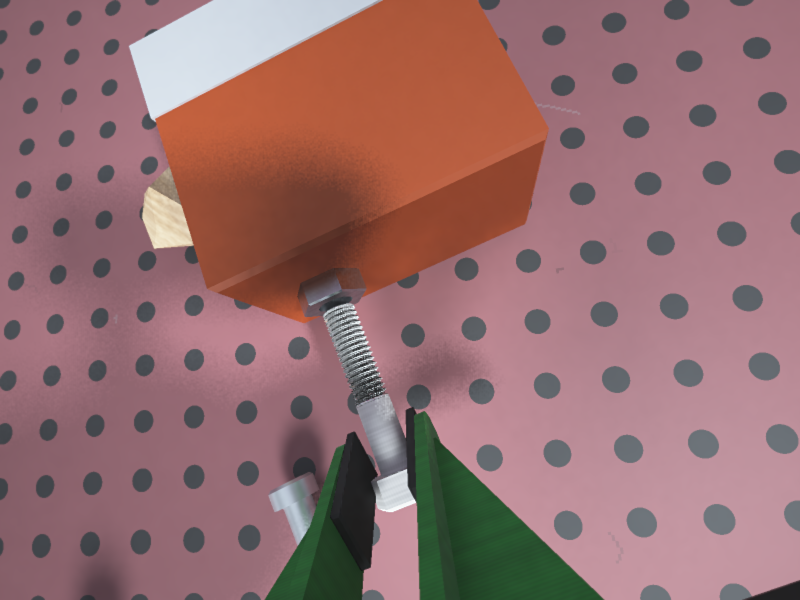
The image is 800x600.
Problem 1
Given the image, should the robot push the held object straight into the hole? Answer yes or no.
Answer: Yes. It's lined up and straight, so push it straight in.
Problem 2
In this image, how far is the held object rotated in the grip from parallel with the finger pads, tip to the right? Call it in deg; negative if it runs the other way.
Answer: 0.0
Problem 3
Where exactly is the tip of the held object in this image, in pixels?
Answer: (338, 310)
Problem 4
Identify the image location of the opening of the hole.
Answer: (335, 304)
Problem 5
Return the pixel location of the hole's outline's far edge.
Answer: (337, 308)
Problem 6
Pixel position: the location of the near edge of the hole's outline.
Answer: (334, 299)
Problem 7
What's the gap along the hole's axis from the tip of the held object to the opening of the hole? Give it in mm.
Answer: 1.6 mm
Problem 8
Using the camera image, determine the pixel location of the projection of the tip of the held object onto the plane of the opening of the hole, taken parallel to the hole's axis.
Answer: (335, 304)
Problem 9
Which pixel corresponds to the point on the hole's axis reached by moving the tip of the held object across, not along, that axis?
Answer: (338, 310)
